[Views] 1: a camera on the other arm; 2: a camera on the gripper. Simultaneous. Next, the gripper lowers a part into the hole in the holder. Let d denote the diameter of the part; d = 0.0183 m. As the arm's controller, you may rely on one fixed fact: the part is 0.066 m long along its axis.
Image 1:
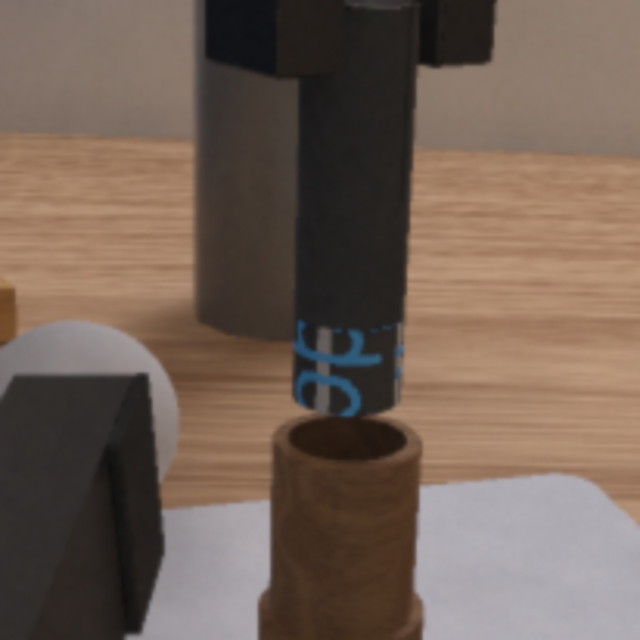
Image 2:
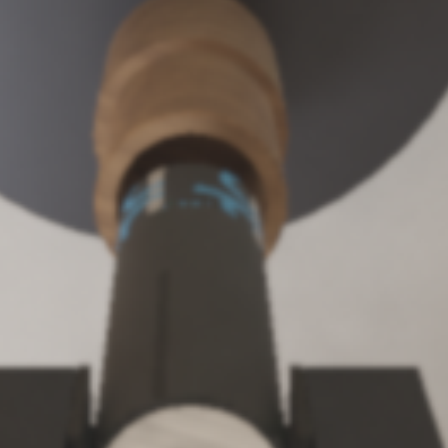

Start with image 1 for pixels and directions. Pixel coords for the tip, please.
(346, 398)
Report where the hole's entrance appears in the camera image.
(347, 437)
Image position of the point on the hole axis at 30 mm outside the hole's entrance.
(353, 266)
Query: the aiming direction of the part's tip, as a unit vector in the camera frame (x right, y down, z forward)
[-0.05, 0.93, 0.37]
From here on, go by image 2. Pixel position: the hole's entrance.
(191, 207)
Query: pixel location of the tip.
(190, 231)
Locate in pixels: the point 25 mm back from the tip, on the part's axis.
(190, 309)
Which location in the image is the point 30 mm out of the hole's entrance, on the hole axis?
(191, 296)
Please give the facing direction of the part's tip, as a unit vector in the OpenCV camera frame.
[0.00, -0.46, 0.89]
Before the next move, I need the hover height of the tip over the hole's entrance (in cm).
0.69 cm
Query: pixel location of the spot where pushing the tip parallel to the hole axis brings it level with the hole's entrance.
(190, 213)
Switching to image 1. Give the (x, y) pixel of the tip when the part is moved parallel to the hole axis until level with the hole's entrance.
(345, 436)
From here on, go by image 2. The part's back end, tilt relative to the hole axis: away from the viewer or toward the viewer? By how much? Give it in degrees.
0°
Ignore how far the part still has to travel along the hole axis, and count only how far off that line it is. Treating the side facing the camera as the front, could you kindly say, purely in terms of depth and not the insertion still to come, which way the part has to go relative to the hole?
Toward the front
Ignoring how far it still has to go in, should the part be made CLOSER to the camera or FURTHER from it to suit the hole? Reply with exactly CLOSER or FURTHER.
CLOSER
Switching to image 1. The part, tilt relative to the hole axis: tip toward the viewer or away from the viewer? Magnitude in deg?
0°
